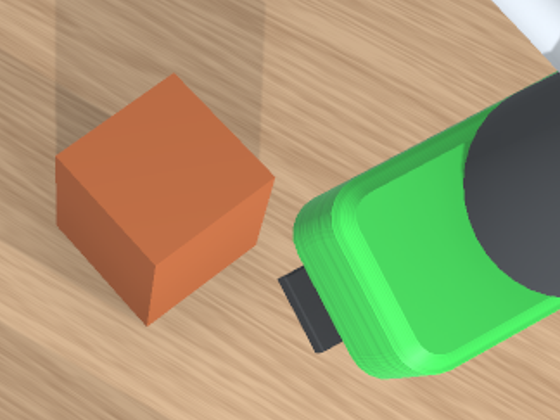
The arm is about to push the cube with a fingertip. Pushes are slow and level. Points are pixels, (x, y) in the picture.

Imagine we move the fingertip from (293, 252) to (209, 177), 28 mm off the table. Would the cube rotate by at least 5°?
Yes
